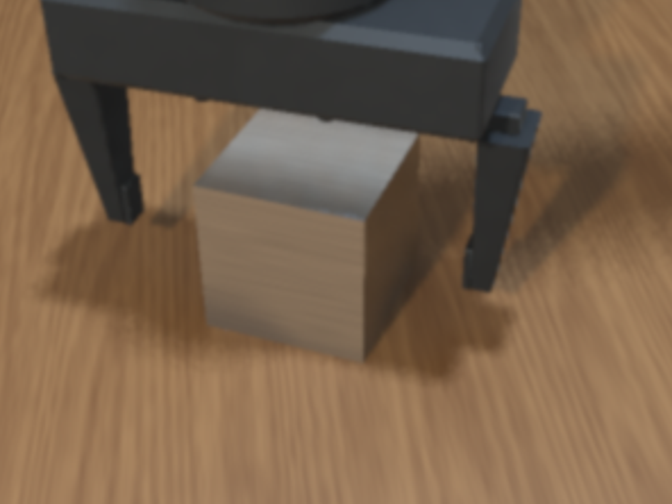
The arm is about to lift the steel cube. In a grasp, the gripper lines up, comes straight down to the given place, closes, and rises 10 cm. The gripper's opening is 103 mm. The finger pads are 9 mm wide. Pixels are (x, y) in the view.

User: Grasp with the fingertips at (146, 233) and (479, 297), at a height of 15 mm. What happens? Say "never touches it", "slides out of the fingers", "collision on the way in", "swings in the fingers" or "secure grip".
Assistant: secure grip
